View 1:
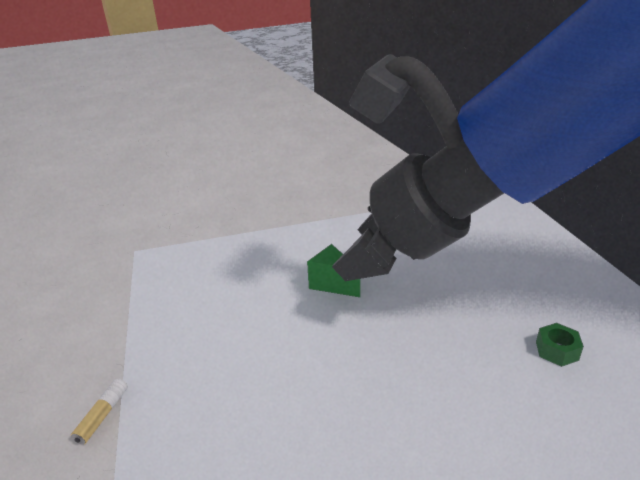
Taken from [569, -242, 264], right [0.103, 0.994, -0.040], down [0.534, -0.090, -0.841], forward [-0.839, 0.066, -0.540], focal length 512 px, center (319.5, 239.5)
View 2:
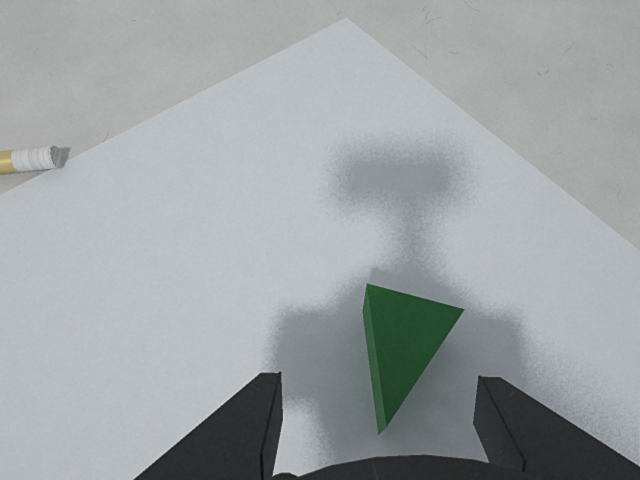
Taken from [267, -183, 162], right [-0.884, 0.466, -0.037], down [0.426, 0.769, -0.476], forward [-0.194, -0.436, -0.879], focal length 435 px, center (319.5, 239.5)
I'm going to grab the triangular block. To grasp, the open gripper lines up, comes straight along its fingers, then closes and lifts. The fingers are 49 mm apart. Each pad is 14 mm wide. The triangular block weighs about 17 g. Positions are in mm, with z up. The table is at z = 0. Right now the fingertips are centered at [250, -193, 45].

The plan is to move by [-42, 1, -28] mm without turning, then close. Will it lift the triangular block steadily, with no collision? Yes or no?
No
